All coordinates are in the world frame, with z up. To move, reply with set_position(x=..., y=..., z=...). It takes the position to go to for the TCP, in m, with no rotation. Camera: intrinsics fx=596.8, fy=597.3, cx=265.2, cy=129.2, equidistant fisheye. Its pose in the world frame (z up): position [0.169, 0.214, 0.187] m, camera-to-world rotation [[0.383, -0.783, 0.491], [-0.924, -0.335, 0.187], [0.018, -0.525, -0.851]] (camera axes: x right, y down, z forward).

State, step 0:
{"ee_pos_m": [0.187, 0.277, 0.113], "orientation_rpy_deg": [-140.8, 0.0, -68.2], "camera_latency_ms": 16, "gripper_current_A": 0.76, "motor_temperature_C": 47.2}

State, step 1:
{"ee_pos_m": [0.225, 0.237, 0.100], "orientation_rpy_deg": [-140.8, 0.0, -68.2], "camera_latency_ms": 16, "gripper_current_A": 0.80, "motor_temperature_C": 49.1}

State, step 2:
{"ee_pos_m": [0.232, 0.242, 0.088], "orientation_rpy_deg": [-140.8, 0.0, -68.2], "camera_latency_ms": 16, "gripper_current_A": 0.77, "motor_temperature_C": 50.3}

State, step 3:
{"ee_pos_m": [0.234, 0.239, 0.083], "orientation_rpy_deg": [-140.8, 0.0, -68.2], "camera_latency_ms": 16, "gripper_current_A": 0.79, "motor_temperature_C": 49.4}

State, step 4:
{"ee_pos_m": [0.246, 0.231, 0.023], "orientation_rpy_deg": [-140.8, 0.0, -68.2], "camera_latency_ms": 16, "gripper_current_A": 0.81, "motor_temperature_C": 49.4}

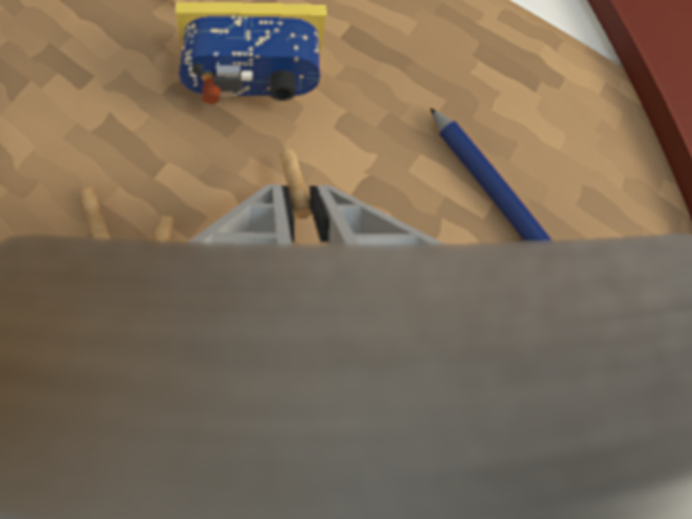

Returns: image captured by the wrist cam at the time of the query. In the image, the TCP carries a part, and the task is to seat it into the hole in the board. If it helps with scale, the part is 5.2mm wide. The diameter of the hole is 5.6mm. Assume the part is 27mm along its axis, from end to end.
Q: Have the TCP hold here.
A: set_position(x=0.246, y=0.231, z=0.023)
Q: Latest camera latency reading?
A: 16 ms
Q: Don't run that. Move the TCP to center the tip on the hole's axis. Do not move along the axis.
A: set_position(x=0.245, y=0.233, z=0.026)
